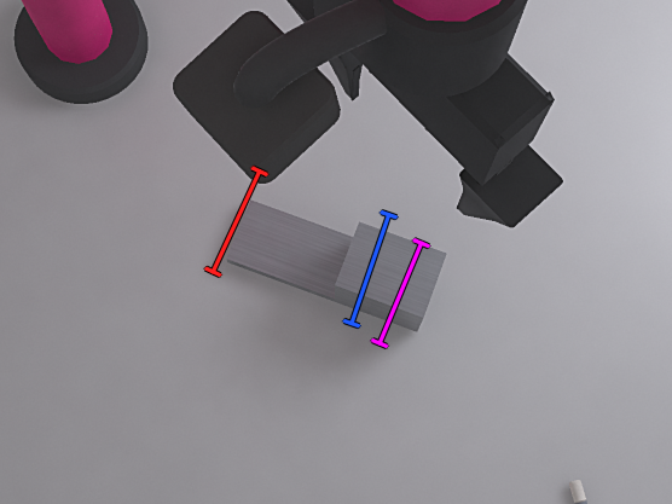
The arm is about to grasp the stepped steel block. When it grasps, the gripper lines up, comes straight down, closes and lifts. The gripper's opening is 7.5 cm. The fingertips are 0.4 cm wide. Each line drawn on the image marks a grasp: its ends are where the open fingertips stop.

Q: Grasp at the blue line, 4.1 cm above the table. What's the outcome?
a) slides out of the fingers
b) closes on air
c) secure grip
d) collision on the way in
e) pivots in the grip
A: c
